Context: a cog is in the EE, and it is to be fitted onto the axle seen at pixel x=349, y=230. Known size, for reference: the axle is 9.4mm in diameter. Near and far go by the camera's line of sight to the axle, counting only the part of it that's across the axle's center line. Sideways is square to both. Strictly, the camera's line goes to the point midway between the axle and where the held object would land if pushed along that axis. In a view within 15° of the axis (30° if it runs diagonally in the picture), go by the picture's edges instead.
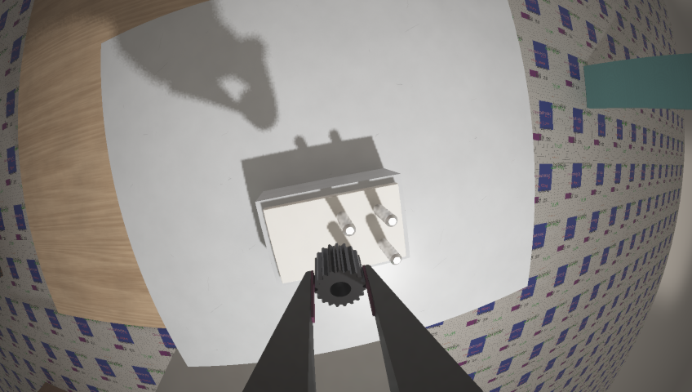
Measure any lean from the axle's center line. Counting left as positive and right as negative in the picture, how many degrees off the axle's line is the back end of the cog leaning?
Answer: 8°

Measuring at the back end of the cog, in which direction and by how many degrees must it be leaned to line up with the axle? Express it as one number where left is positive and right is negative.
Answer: -8°

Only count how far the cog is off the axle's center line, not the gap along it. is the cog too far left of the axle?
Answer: yes

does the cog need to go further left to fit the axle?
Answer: no

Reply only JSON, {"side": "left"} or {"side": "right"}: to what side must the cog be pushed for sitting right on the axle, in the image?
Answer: {"side": "right"}

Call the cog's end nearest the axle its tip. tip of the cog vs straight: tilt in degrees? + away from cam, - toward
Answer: -12°
